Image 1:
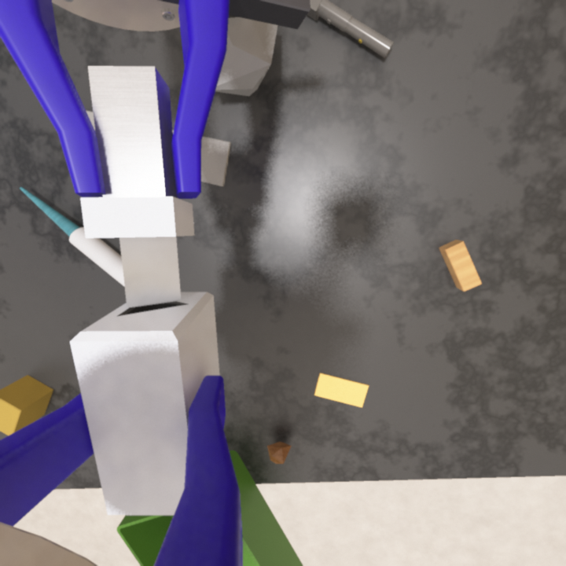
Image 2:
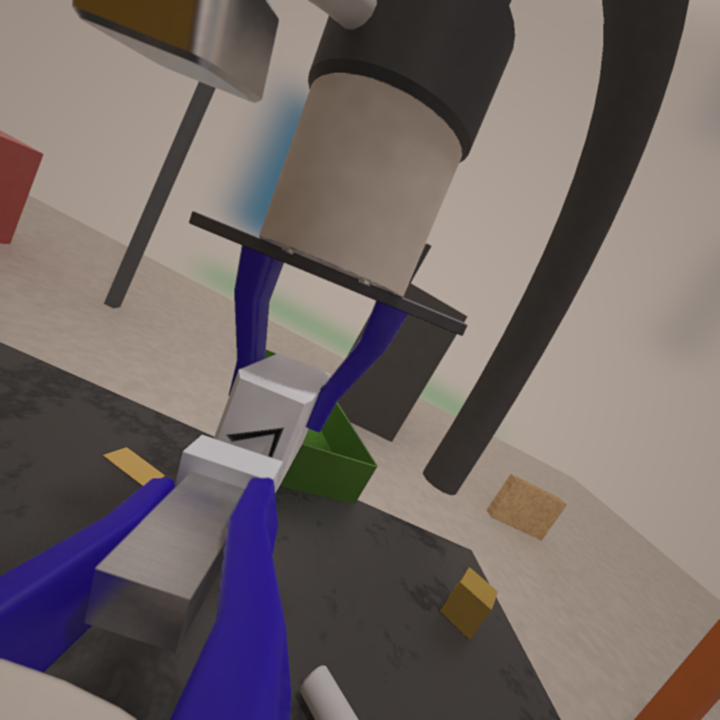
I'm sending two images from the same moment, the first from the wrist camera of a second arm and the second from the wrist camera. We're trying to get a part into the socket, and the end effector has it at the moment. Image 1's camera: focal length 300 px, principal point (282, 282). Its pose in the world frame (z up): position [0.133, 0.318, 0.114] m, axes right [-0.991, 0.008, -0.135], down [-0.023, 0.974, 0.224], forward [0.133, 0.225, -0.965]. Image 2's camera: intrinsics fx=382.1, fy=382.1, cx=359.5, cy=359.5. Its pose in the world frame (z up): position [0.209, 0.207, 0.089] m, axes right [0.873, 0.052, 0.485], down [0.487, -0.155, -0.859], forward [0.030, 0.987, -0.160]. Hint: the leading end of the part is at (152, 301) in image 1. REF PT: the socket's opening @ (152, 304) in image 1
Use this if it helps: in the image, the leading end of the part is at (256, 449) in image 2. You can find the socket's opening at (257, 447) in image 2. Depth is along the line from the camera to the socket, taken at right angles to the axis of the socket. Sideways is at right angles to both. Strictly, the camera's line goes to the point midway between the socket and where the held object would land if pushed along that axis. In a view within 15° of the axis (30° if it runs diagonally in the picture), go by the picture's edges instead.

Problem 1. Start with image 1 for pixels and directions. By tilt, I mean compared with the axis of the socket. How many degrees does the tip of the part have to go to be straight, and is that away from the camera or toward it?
5°, away from the camera

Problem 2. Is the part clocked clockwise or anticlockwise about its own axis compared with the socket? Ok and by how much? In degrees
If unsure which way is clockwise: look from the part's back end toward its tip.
4 degrees anticlockwise

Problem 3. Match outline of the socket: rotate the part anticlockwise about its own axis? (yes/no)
no
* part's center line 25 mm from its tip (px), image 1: (146, 233)
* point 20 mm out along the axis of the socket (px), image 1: (145, 251)
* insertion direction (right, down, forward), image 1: [0.01, 0.96, 0.26]
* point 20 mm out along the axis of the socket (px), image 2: (240, 467)
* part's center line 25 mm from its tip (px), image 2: (232, 482)
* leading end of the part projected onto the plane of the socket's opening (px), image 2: (257, 448)
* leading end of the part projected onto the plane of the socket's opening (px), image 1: (152, 304)

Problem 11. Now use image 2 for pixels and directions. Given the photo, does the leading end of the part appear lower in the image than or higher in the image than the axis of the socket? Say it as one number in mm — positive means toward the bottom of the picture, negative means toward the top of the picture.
0
